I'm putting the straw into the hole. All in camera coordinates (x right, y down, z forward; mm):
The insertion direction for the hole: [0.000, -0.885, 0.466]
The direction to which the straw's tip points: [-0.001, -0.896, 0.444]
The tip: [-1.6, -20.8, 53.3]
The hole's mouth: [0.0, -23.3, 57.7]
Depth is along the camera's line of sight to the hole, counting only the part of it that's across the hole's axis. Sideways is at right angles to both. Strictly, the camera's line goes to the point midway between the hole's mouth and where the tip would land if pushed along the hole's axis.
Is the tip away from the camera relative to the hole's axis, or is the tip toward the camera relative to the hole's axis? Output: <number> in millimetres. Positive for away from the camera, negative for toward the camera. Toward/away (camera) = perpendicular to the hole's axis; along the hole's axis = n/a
-2.7
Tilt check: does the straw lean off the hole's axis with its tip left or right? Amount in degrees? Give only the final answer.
0 degrees
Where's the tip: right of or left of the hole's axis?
left
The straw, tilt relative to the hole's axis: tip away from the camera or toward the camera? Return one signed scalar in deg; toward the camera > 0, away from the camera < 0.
1
